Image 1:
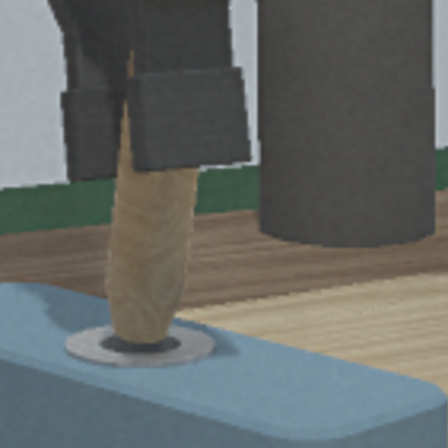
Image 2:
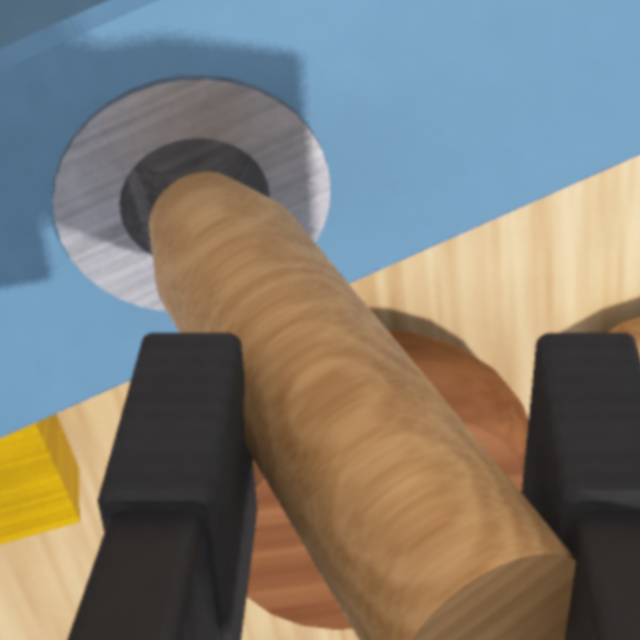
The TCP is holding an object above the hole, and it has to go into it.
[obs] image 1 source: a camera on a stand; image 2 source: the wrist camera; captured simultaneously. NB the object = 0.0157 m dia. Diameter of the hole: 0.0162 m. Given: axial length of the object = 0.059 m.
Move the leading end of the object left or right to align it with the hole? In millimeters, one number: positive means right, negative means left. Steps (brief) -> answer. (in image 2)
Tip at (198,216), hole at (195,203)
Gap along the axis ≈ 2.6 mm
Pushed straight in, it lands at (196,203)
Its miss has a component of 0.3 px right
Scale that way ≈ 9.33 px/mm
Offset = 0.3 / 9.33 = 0.0 mm
=> 0.0
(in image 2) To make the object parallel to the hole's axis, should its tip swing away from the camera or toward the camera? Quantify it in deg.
away, 1°
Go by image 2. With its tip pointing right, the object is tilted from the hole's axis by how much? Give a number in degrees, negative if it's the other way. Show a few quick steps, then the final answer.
Tip at (198,216)
50 mm back along its center line: (429,547)
If it were straight, that would be at (267,595)
The difference has a component of 169.6 px right
At about 13.73 px/mm, that's 169.6 / 13.73 = 12.4 mm
Its tail end leans asin(12.4 / 50) = 14° that way, so its tip points left
=> -14
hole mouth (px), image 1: (140,343)
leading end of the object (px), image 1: (140,330)
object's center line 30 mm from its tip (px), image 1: (155,189)
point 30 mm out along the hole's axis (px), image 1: (140,190)
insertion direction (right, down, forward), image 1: [0.00, 1.00, -0.03]
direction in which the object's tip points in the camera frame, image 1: [-0.10, 0.98, 0.19]
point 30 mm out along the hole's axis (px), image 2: (229,386)
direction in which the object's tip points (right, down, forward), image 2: [-0.47, -0.51, 0.73]
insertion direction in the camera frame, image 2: [-0.23, -0.55, 0.80]
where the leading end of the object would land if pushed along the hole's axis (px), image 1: (140,343)
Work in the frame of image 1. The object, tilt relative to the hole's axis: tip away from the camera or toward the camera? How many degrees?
away, 13°
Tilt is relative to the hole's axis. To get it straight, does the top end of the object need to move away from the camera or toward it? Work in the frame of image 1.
Away
